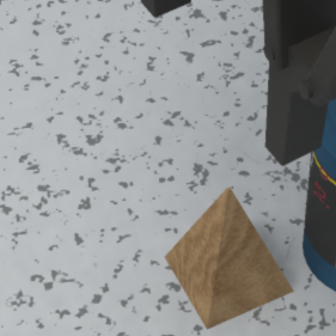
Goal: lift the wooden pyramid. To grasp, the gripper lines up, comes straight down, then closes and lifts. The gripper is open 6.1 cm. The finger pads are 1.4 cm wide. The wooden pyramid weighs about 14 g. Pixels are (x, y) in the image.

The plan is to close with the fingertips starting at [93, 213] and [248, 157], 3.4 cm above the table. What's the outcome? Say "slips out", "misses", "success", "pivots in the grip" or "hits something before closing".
misses
